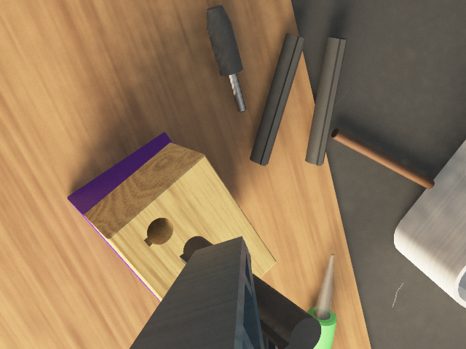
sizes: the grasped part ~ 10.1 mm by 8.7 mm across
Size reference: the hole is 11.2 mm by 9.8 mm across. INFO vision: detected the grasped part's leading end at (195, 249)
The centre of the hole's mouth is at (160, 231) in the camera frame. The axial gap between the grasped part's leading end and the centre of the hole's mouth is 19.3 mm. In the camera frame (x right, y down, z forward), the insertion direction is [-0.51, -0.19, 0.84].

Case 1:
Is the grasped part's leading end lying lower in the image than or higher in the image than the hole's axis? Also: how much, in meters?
0.001 m lower
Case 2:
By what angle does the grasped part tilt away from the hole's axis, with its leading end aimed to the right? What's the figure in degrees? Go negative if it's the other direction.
2
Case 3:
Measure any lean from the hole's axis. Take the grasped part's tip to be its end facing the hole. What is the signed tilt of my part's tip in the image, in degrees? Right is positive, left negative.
2°
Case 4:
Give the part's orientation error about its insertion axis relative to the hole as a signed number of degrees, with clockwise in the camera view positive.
11°
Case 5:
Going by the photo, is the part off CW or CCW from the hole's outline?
It's off 11° CW.
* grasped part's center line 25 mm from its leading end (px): (234, 279)
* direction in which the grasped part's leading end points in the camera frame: [-0.49, -0.21, 0.85]
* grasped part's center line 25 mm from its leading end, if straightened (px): (236, 278)
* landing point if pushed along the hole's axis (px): (171, 231)
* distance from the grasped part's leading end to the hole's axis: 0.004 m
